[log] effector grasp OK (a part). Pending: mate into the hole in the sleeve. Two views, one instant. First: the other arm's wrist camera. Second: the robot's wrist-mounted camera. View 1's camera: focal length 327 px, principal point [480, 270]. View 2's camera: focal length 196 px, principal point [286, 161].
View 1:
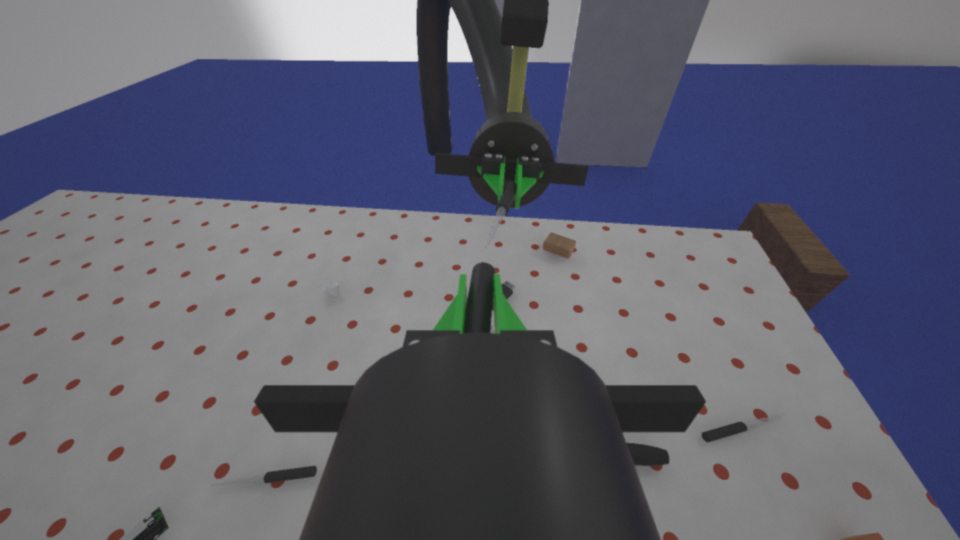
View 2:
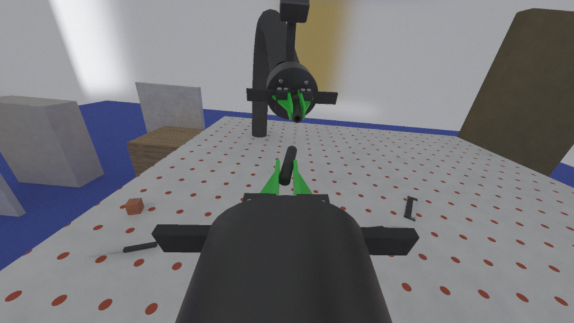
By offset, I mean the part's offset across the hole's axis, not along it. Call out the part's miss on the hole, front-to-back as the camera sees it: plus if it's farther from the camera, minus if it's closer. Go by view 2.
-1 mm
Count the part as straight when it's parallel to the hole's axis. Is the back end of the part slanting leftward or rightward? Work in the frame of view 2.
It slants leftward.
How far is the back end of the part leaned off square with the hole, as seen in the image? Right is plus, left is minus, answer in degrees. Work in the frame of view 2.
-8.5°
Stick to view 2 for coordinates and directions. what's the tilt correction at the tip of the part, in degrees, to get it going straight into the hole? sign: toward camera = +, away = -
+1.7°
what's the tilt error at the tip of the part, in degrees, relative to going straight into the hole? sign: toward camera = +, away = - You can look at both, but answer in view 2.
-1.7°
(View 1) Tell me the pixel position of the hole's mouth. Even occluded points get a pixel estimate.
[483, 271]
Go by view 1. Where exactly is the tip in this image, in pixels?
[486, 247]
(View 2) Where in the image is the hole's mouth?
[297, 118]
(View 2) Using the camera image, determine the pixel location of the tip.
[298, 125]
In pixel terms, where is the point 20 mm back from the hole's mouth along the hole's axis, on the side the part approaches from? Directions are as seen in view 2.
[298, 127]
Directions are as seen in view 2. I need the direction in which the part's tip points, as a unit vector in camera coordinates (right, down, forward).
[0.16, -0.58, 0.80]
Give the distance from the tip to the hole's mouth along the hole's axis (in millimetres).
19 mm
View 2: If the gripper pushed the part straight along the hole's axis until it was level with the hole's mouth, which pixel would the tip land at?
[297, 117]
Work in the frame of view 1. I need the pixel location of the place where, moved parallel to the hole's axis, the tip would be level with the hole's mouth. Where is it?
[483, 269]
